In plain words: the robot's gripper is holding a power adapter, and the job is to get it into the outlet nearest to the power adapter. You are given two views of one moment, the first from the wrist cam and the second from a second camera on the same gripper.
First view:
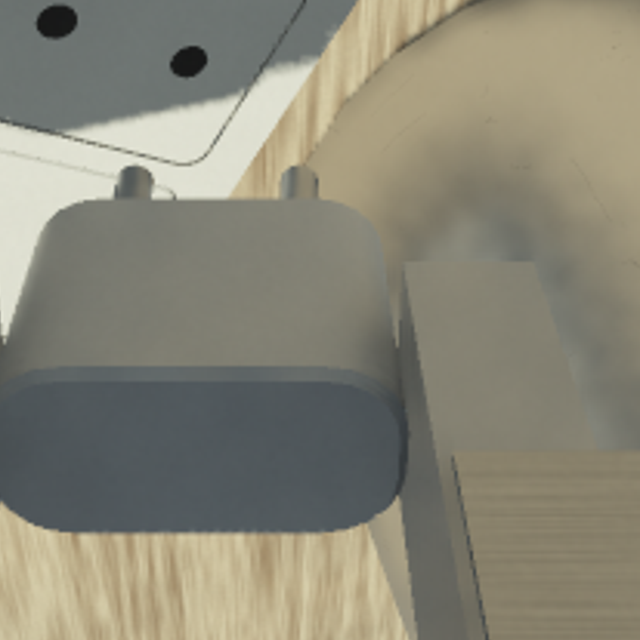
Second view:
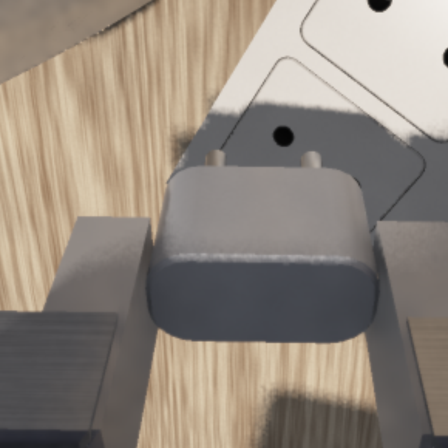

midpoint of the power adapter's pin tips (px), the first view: x=217, y=178
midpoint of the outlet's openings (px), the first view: x=125, y=42
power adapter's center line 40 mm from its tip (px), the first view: x=196, y=437
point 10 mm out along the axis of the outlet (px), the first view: x=143, y=89
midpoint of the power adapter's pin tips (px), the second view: x=263, y=158
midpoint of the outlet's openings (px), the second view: x=316, y=161
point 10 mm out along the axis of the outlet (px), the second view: x=304, y=177
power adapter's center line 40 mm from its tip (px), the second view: x=262, y=293
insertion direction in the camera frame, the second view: [0.32, -0.44, 0.84]
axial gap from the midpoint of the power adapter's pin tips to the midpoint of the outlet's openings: 0.0203 m
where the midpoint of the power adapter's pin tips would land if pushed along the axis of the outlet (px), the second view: x=292, y=129
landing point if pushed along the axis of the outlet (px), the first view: x=174, y=77
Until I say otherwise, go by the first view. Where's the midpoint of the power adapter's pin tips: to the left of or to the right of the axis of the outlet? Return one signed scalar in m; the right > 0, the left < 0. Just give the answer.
0.0041
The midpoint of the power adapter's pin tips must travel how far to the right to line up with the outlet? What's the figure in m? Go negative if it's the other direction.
-0.0041
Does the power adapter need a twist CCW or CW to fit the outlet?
It needs a 30.1° twist CW.
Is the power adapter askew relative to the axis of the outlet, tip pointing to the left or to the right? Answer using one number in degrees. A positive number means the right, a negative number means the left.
14.9
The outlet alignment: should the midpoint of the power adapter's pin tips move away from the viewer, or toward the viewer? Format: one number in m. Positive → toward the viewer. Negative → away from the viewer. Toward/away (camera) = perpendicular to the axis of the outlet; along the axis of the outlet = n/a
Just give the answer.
0.0082
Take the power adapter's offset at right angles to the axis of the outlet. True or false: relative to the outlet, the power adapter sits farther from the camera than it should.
True
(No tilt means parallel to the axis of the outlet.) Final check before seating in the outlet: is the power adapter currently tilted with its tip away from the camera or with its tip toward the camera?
It is tilted with its tip 15.0° away from the camera.
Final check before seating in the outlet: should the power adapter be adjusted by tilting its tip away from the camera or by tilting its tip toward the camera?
It should be adjusted by tilting its tip 15.0° toward the camera.
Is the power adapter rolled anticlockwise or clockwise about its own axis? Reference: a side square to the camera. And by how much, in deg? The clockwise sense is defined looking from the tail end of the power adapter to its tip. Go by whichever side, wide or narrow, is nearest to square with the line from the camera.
anticlockwise, 5.0°
